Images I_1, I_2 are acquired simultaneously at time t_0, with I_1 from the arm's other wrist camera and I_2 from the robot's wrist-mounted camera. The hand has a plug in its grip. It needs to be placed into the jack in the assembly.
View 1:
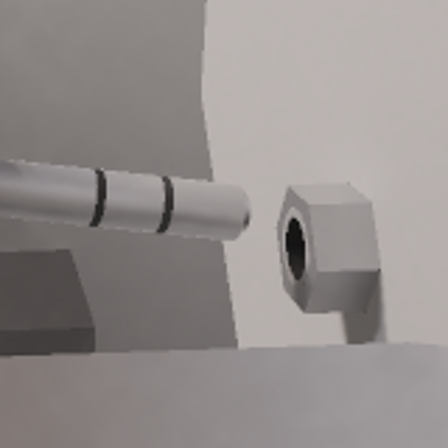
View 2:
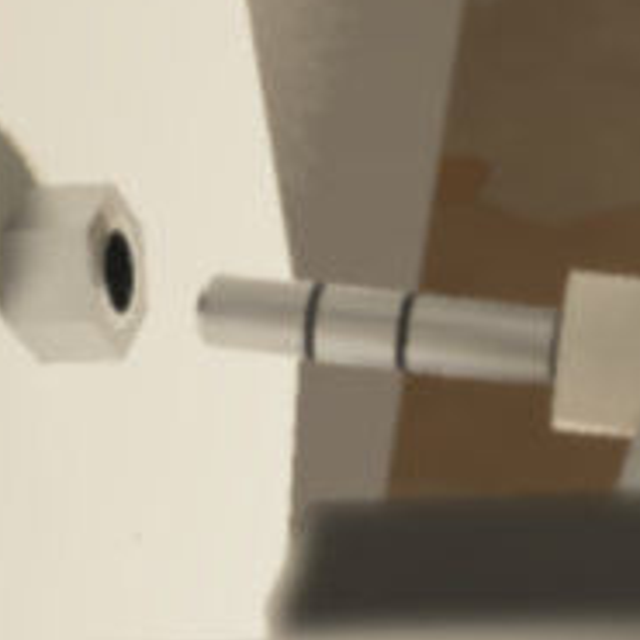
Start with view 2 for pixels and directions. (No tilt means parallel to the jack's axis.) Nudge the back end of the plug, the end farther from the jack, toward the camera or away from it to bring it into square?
Toward the camera

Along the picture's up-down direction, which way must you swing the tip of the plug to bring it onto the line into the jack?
Downward

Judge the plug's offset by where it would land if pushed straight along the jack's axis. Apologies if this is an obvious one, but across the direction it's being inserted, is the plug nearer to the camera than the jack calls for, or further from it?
further

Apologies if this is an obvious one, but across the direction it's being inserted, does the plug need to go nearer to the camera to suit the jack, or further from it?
nearer

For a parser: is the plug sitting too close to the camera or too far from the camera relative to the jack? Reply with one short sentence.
It is too far from the camera.

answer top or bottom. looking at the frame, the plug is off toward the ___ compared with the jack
bottom
